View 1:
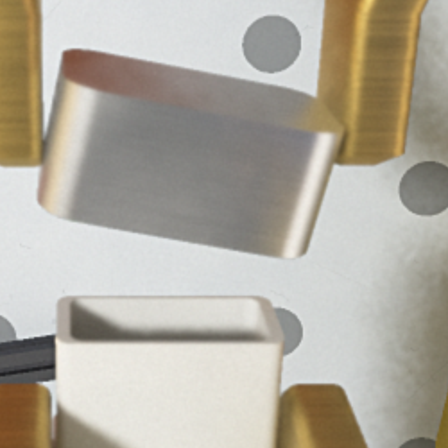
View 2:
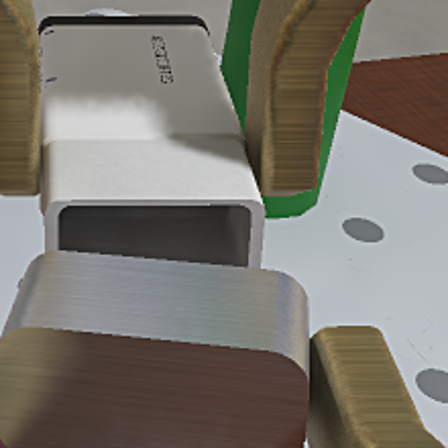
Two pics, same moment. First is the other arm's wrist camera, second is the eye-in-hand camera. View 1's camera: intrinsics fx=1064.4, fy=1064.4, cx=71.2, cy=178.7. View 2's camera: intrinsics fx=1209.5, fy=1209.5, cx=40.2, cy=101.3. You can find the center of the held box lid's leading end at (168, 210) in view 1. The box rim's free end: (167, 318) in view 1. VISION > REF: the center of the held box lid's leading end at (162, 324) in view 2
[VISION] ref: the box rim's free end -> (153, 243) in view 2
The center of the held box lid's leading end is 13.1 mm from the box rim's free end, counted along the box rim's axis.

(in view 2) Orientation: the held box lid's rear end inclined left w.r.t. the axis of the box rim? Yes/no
yes
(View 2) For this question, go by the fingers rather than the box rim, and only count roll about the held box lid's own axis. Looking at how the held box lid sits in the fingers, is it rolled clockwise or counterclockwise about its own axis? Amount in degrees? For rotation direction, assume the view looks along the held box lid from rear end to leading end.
0 degrees
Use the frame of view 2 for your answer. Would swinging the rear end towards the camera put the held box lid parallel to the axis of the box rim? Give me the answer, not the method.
no
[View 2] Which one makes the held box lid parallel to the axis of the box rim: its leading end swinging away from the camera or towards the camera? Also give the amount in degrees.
towards, 2 degrees
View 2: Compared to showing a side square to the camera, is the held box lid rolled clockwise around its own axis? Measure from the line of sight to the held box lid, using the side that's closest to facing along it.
no
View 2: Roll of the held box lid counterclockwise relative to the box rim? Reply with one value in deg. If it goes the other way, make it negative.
1
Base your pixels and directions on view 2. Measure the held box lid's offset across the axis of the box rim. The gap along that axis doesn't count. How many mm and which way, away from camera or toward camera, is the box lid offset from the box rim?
3 mm away from the camera.
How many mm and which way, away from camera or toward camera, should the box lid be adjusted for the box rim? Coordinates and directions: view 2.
3 mm toward the camera.
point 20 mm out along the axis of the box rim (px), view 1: (172, 164)
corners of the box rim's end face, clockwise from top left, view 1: (57, 295), (268, 295), (287, 344), (55, 344)
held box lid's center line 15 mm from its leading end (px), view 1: (198, 92)
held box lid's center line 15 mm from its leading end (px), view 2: (148, 406)
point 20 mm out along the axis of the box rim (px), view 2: (170, 339)
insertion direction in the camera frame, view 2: [0.00, -0.41, 0.91]
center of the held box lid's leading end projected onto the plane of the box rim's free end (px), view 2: (152, 263)
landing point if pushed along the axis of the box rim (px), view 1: (165, 307)
